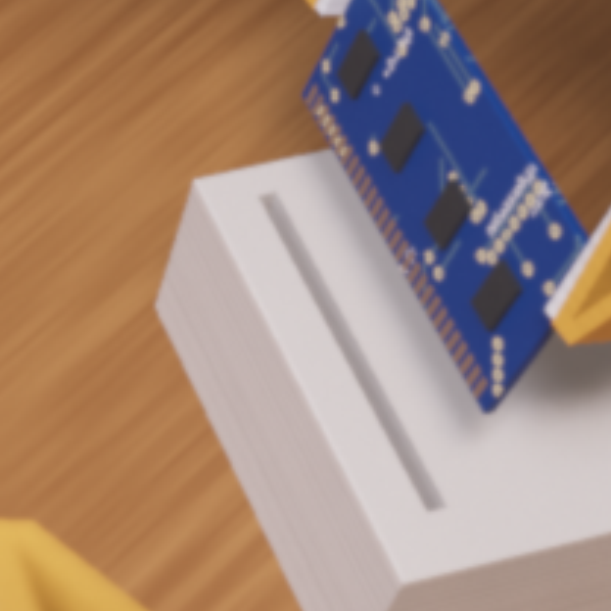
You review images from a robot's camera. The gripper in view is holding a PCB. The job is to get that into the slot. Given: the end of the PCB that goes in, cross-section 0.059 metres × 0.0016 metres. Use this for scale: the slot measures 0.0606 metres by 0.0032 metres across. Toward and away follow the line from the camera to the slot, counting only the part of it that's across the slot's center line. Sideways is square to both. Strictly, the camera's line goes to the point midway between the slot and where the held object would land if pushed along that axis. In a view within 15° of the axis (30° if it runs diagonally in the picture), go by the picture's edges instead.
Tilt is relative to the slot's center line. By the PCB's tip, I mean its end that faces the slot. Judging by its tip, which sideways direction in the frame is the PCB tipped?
Left

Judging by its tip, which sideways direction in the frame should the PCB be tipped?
Right

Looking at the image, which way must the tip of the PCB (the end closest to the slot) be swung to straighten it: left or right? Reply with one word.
right

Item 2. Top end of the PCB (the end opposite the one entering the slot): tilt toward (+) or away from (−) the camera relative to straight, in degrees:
-5°
